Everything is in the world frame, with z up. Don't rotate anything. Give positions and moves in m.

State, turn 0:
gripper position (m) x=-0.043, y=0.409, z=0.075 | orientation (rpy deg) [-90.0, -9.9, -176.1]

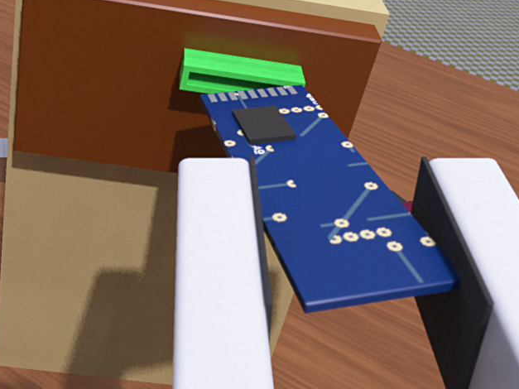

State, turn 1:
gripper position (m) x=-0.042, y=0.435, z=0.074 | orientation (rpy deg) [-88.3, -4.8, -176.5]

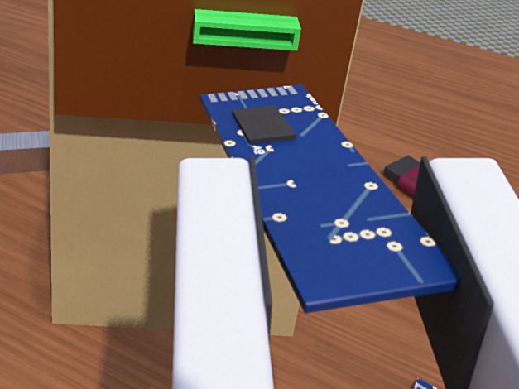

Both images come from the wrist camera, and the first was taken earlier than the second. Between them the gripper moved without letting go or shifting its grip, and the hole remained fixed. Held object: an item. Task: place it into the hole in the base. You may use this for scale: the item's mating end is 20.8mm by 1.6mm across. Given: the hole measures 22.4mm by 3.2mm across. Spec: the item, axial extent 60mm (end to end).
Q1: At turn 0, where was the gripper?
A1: x=-0.043, y=0.409, z=0.075
